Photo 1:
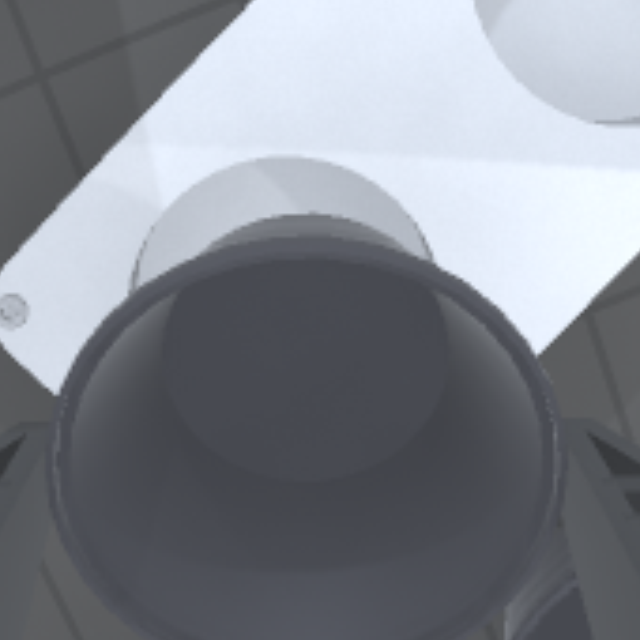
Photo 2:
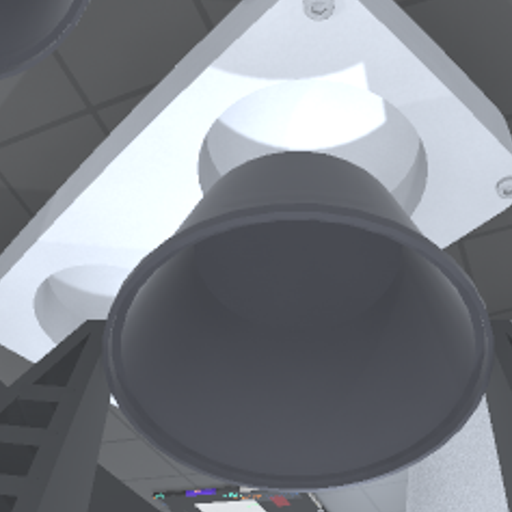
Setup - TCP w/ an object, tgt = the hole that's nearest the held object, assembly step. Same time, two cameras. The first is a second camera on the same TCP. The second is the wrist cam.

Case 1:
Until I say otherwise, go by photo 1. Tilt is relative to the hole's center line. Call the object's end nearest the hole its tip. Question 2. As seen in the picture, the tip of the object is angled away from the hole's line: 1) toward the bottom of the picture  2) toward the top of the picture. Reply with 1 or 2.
2

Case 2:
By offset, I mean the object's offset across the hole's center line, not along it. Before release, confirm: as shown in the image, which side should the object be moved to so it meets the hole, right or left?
Left

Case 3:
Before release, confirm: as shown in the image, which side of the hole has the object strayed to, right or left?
Right

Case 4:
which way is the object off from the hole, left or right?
right
